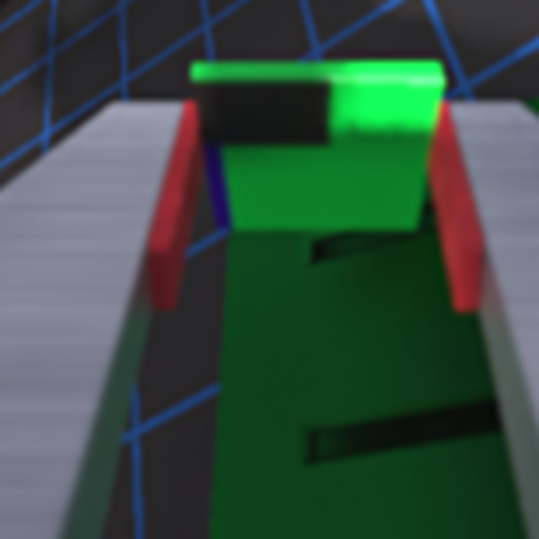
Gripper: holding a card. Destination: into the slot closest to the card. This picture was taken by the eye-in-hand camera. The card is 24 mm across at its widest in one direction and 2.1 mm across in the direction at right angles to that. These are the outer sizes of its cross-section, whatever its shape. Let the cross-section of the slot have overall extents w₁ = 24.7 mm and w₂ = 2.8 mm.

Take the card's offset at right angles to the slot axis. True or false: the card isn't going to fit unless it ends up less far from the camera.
True
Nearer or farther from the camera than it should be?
farther
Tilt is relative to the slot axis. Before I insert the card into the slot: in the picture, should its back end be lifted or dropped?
Dropped
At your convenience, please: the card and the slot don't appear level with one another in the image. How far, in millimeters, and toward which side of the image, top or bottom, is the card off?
Toward the bottom, 3.9 mm
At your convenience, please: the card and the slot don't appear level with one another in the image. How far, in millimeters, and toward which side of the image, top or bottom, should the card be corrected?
Toward the top, 3.9 mm
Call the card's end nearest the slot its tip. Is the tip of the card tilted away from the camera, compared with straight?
Yes
